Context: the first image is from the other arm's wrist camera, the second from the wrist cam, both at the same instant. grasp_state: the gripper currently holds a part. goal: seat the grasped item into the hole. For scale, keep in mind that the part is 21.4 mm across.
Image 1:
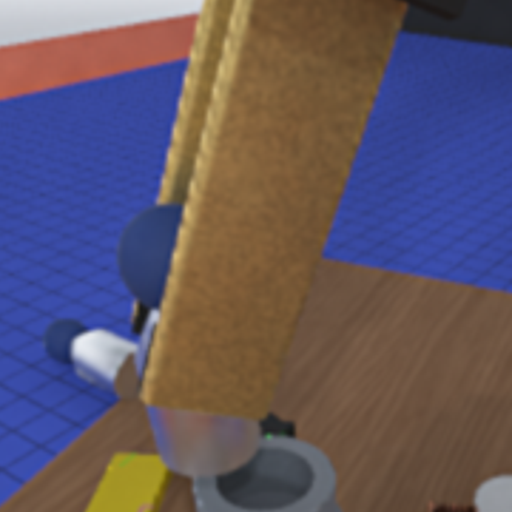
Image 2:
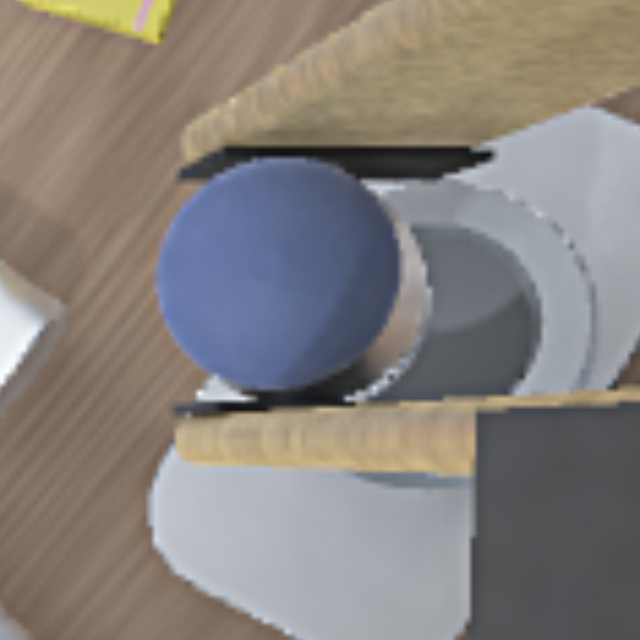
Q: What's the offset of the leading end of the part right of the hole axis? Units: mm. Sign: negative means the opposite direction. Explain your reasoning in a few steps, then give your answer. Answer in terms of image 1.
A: Lower end at (210, 444), hole at (265, 477)
Gap along the axis ≈ 10.4 mm
Pushed straight in, it lands at (215, 481)
Its miss has a component of 50.0 px left
Scale that way ≈ 4.58 px/mm
Offset = 50.0 / 4.58 = 10.9 mm
Answer: -10.9

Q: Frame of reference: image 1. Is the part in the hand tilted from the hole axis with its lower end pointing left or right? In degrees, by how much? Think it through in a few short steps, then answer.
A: Lower end at (210, 444)
50 mm back along its center line: (165, 220)
If it were straight, that would be at (181, 217)
The difference has a component of 16.2 px left
At about 5.94 px/mm, that's 16.2 / 5.94 = 2.7 mm
Its rear end leans asin(2.7 / 50) = 3° that way, so its lower end points right
Answer: 3° right
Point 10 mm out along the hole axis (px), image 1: (262, 442)
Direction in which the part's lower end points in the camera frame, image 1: [0.03, 0.79, 0.62]
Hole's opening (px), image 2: (429, 326)
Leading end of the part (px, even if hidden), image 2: (319, 306)
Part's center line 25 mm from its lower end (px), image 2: (296, 289)
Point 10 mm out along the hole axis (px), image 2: (432, 320)
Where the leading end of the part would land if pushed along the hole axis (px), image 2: (321, 313)
